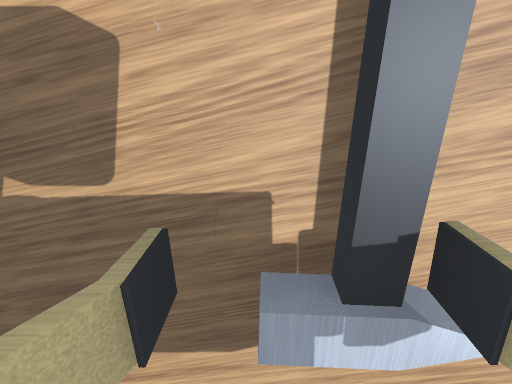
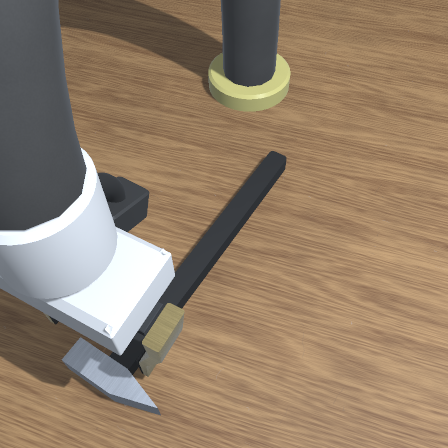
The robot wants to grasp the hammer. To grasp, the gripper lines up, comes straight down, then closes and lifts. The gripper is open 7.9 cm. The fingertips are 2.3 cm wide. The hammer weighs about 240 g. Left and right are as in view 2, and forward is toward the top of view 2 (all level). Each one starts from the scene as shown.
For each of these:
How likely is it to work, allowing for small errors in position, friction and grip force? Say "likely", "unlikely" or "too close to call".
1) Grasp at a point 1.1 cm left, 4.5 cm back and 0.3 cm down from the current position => unlikely
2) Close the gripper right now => likely
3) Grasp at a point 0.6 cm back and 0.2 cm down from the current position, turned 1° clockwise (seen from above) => too close to call
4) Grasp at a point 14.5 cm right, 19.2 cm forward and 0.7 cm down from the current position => unlikely
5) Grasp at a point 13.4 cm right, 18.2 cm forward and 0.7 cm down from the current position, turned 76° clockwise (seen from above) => unlikely
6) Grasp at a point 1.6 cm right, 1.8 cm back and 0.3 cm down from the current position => likely
